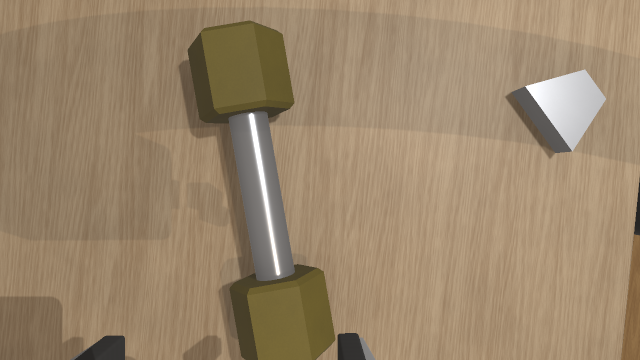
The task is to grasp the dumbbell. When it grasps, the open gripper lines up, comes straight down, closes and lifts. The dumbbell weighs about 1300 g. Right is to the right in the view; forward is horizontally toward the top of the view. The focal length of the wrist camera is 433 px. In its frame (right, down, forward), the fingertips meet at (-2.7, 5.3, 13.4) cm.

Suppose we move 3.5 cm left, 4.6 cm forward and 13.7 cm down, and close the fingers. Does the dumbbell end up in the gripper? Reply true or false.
false
